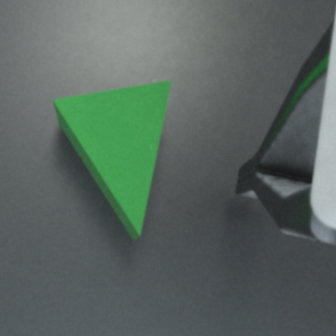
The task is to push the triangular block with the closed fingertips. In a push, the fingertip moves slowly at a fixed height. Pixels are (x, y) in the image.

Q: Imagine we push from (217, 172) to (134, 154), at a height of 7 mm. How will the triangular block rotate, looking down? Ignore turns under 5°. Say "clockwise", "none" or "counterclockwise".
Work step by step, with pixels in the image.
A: In the image, it goes mostly left.
The center of mass is at (119, 146). Projected to the push's height, it's at (118, 151).
The push's line passes through the center of mass.
Pushing left, through the center of mass, slides it with almost no turn.
Answer: none
